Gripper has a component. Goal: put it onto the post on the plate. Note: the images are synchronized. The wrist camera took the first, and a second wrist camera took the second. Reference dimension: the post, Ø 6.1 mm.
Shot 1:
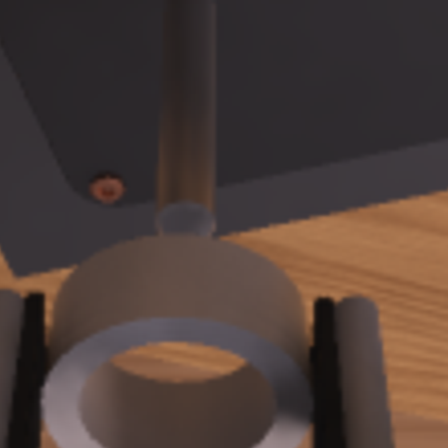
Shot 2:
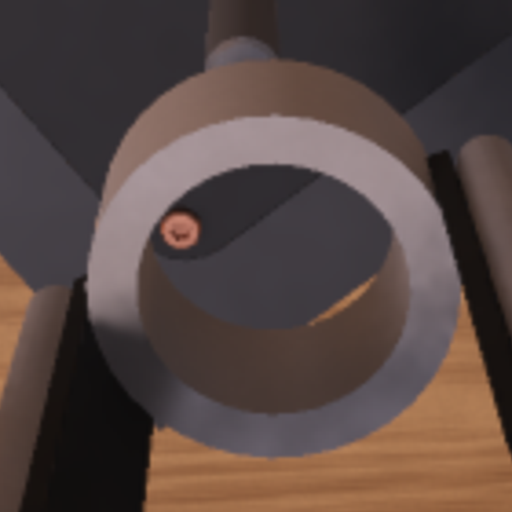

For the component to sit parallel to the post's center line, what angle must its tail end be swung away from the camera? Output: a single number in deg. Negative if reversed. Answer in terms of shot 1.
0
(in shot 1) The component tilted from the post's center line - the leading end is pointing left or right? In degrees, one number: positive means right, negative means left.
0
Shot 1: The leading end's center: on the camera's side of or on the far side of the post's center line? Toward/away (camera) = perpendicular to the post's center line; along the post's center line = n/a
camera's side
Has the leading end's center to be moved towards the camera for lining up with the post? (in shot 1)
no
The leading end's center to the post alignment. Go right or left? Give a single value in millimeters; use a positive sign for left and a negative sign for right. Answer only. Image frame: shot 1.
-0.4
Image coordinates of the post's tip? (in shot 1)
[185, 226]
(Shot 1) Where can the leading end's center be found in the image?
[179, 320]
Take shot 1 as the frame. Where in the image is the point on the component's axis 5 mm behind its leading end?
[178, 369]
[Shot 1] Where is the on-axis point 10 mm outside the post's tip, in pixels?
[184, 310]
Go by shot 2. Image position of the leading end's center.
[270, 217]
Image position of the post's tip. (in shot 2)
[242, 76]
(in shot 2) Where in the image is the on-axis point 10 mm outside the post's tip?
[242, 134]
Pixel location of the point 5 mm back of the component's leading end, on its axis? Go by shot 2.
[272, 257]
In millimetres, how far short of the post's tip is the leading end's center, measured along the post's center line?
14.5 mm
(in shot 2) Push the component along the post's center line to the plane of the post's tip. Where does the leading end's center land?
[267, 121]
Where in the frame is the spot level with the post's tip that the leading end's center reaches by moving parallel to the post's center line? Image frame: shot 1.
[181, 196]
